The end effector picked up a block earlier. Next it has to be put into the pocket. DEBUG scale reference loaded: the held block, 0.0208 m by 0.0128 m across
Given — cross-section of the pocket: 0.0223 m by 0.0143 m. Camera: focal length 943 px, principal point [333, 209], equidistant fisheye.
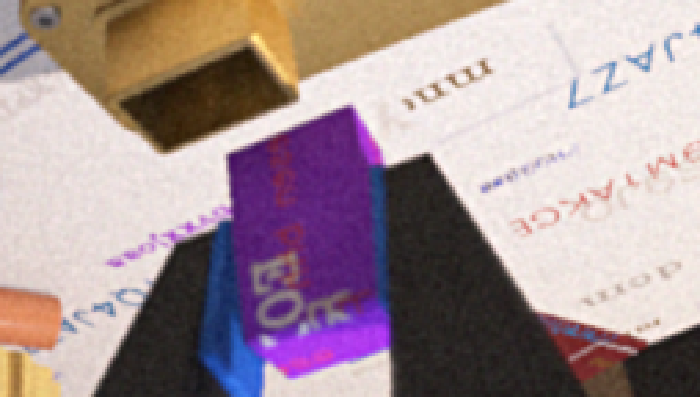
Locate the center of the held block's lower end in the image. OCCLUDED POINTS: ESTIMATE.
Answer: [304, 147]
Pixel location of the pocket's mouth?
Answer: [204, 101]
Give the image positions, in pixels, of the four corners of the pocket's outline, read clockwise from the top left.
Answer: [115, 102], [249, 44], [291, 100], [164, 151]
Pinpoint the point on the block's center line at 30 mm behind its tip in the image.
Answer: [333, 317]
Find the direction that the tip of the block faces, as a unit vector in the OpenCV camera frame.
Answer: [-0.15, -0.79, 0.59]
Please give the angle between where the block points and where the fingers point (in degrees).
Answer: 17°
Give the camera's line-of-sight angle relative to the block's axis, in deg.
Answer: 50°
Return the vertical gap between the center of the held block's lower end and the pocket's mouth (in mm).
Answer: 5.2 mm
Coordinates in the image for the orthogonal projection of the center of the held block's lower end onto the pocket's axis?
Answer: [206, 128]
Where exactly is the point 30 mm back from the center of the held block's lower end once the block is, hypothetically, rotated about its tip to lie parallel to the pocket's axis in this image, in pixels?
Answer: [334, 322]
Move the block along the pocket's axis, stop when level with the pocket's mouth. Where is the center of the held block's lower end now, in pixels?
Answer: [299, 121]
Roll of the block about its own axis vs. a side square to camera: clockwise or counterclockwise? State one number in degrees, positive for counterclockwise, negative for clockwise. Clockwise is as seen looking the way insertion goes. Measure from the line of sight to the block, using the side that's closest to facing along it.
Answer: 18
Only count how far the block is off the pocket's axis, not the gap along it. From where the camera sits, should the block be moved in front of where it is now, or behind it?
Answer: in front
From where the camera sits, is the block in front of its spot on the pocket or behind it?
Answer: behind
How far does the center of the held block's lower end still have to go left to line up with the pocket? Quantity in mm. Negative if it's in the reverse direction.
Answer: 13.9
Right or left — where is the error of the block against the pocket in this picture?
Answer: Right
